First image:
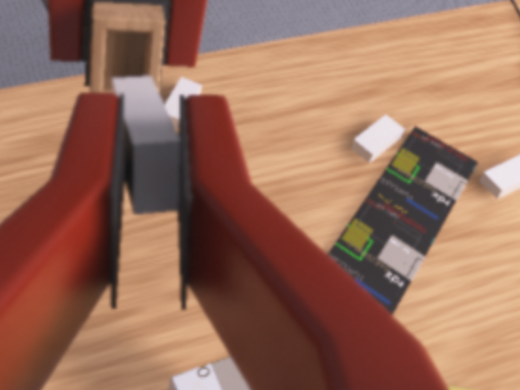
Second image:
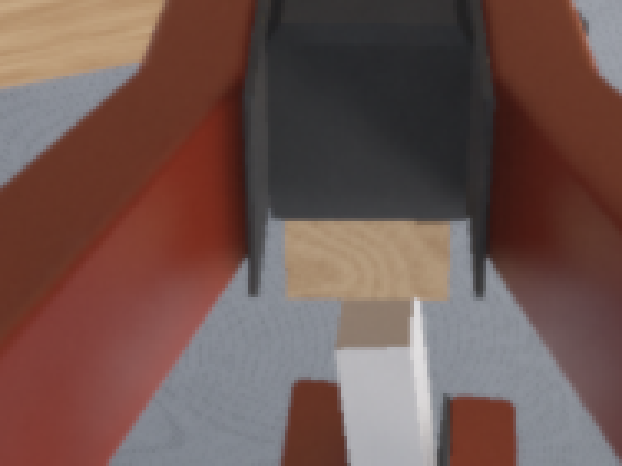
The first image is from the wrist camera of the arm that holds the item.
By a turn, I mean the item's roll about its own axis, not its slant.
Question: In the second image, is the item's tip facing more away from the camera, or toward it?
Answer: Toward
